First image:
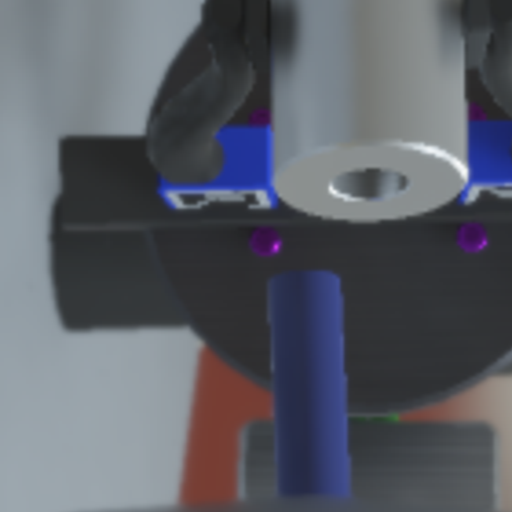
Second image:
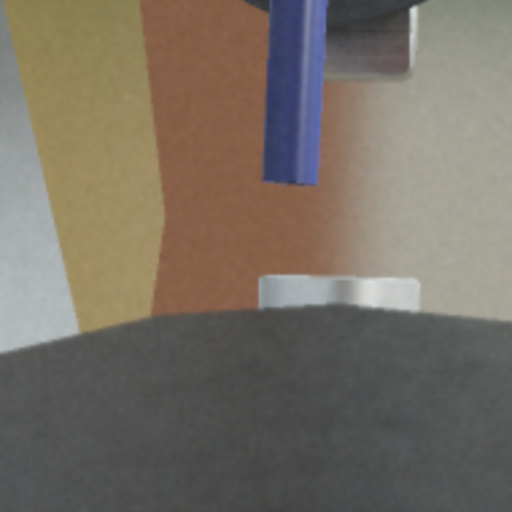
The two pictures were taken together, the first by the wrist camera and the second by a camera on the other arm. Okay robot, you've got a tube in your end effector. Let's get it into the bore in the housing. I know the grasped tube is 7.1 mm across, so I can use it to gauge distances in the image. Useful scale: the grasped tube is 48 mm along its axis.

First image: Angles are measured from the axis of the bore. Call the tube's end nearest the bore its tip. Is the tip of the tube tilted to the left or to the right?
The tip is tilted to the left.

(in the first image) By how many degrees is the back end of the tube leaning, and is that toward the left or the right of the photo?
2°, toward the right.

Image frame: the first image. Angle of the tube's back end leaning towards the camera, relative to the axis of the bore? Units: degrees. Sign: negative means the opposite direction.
-1

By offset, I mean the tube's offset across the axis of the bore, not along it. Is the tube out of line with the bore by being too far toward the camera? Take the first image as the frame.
Yes

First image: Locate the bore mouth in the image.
(369, 185)

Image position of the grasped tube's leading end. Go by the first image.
(304, 281)

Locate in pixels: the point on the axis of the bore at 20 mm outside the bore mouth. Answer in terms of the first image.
(373, 374)

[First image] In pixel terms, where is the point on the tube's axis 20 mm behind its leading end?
(312, 481)

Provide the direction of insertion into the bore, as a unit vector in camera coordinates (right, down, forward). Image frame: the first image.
[-0.01, -0.99, 0.14]

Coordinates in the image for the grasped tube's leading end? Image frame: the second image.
(289, 183)

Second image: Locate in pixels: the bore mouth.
(339, 277)

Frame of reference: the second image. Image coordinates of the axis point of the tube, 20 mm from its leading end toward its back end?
(297, 21)

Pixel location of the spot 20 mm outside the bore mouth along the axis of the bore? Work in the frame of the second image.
(344, 113)

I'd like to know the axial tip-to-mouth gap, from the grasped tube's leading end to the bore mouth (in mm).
11.8 mm

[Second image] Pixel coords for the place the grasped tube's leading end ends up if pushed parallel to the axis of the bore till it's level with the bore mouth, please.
(287, 276)

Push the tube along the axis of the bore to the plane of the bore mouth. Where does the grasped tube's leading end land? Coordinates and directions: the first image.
(302, 167)

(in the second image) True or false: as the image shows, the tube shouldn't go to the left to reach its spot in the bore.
True

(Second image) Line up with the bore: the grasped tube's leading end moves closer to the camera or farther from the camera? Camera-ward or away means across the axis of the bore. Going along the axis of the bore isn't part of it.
Closer

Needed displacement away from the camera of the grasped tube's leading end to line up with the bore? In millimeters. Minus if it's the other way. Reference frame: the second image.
-5.2
